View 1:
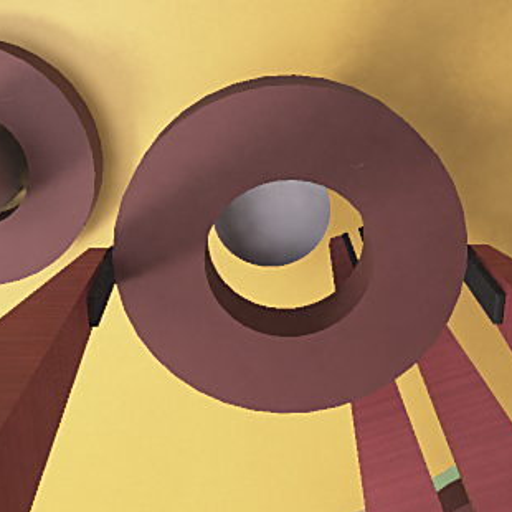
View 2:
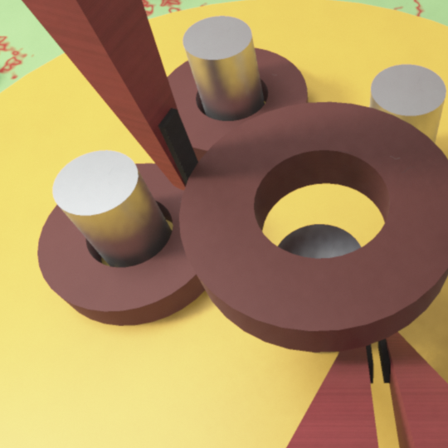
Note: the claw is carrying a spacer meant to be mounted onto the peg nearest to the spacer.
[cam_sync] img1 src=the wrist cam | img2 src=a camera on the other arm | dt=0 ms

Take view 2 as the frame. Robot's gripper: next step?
Move the spacer 2 mm to the left. Then push it straight on.
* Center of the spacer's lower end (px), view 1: (285, 237)
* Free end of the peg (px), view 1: (270, 212)
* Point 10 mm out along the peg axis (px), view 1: (272, 228)
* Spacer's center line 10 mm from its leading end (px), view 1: (288, 257)
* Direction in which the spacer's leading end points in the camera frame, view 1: [0.02, -0.31, 0.95]
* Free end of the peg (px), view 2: (318, 261)
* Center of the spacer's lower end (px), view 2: (324, 231)
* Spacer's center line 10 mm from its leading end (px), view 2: (322, 206)
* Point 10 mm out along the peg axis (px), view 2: (316, 241)
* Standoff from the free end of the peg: 16 mm
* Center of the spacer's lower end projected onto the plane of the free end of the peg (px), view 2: (326, 264)
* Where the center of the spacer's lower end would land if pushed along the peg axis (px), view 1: (281, 212)
